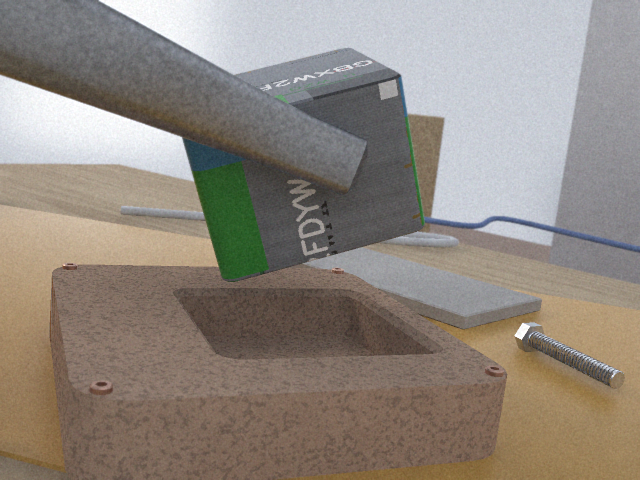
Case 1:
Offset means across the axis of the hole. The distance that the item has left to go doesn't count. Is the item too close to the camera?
No.
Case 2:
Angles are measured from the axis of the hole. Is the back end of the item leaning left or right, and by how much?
Left, 17°
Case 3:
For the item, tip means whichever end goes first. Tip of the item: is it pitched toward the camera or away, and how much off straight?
Away, 14°
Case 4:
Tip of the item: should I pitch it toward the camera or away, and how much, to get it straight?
Toward, 14°
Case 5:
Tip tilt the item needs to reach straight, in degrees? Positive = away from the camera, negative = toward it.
-14°
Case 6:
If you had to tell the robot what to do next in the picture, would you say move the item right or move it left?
I'd say move it right.
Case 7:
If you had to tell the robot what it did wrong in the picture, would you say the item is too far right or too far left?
I'd say it's too far left.
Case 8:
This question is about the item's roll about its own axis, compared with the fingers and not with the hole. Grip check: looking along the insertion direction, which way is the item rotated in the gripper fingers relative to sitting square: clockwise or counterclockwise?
Clockwise
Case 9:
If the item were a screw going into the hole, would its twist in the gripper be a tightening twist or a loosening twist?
It would be a tightening twist of 11 degrees.
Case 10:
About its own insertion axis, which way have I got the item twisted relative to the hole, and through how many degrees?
Clockwise, through 10 degrees.
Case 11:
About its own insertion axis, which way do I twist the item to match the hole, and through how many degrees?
Counterclockwise, through 10 degrees.
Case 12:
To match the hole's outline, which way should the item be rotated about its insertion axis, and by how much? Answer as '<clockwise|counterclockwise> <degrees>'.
counterclockwise 10
